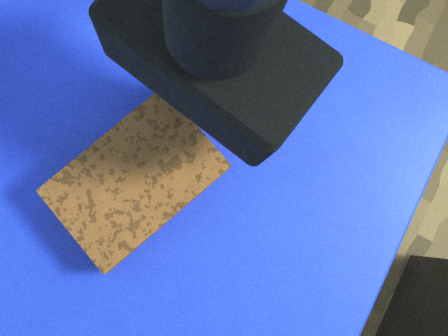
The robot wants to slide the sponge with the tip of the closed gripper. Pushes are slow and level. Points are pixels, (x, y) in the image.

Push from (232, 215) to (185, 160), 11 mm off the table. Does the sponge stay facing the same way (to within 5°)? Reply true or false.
false
